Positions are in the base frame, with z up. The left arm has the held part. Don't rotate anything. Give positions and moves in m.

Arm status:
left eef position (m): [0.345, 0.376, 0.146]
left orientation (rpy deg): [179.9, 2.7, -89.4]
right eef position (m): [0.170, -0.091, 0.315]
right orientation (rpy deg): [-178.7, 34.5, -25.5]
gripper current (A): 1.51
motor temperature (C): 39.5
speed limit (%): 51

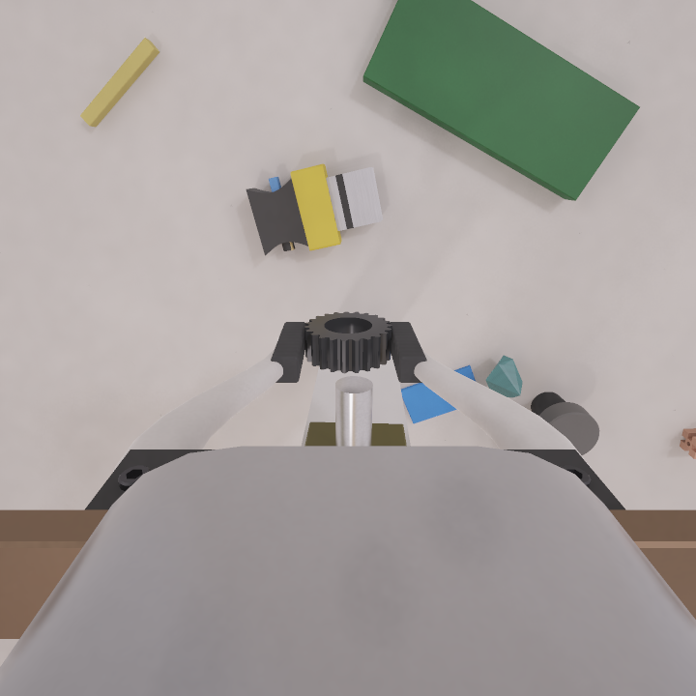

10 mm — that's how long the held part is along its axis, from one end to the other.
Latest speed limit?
51%
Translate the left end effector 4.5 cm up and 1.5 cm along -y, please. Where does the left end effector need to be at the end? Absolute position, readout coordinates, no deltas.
[0.345, 0.361, 0.191]
